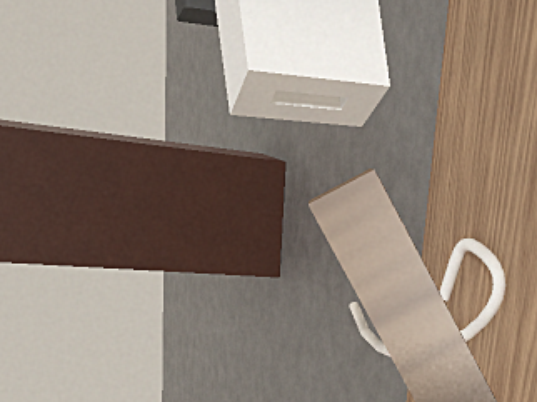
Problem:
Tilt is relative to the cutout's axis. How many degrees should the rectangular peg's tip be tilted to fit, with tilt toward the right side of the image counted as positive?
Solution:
21.2°

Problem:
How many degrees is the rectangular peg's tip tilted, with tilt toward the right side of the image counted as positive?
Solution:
-21.2°

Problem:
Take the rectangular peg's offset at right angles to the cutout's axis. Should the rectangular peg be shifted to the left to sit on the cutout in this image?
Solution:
Yes

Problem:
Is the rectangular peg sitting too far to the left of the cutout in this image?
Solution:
No

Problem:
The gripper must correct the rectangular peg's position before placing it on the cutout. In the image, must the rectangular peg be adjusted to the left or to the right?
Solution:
To the left

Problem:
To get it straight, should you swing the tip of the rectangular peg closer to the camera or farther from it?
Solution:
farther

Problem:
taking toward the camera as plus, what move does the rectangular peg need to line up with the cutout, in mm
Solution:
-7.5 mm
